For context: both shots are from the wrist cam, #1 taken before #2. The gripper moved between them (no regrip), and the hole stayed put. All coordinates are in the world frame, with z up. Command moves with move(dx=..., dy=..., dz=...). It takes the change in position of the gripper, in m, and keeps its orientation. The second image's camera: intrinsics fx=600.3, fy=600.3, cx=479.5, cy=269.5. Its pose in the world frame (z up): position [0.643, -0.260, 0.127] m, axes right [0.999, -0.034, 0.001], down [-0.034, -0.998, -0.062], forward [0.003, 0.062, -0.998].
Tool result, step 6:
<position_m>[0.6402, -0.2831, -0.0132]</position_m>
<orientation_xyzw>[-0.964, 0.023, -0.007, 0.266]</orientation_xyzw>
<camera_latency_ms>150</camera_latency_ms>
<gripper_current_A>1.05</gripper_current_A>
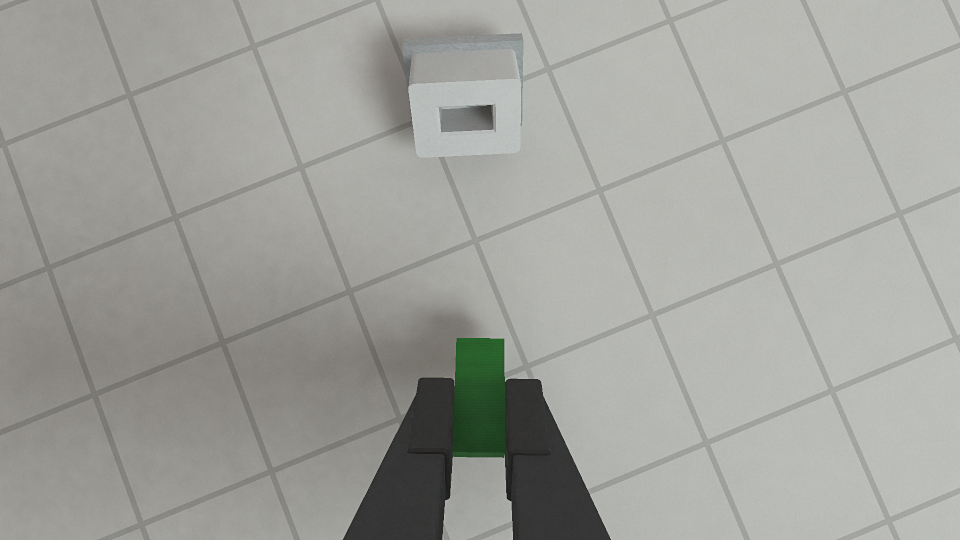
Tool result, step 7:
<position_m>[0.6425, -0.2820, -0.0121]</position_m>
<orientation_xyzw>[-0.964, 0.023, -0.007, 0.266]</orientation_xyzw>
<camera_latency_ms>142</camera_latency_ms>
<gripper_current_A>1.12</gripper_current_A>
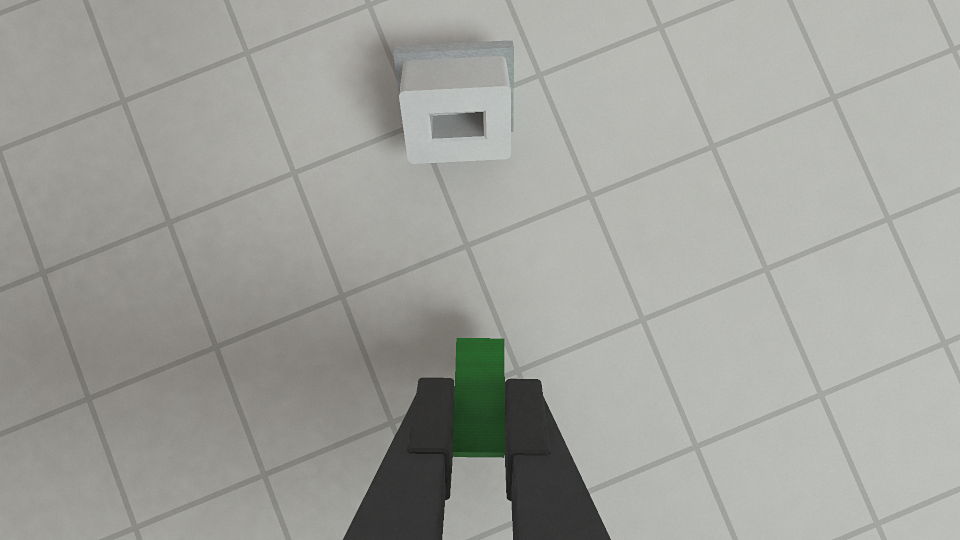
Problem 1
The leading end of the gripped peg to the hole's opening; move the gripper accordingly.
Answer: move(dx=-0.0037, dy=0.0503, dz=0.0067)
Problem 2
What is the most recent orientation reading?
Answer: [-0.964, 0.023, -0.007, 0.266]
